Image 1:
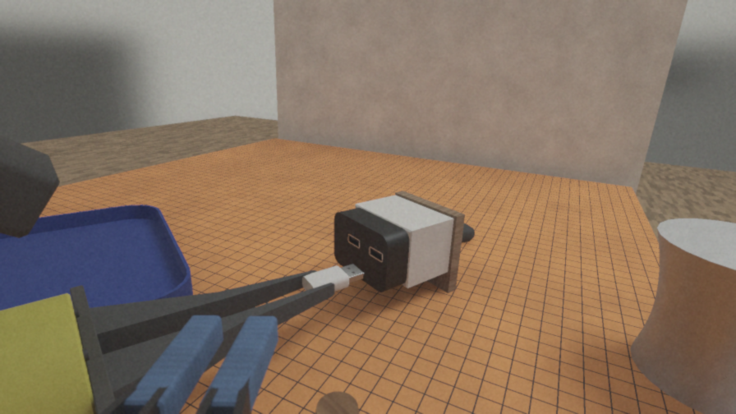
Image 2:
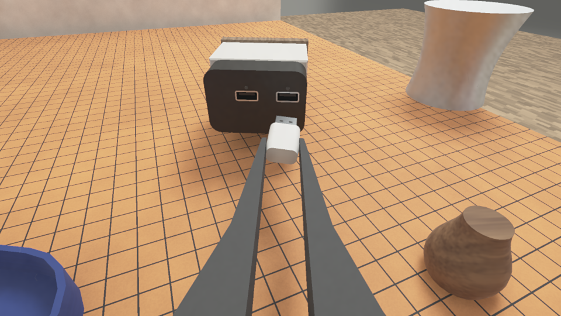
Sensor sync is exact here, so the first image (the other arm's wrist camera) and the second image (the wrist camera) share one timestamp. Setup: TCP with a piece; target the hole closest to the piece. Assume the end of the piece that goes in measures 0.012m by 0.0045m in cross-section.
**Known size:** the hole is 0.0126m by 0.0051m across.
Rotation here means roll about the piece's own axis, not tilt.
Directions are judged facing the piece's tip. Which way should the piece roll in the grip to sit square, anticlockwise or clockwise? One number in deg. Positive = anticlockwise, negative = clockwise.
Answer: -5.5
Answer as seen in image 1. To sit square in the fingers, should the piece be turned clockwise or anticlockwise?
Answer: Anticlockwise
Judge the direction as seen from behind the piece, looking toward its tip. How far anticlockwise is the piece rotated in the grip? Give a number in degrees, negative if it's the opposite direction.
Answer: -5.5
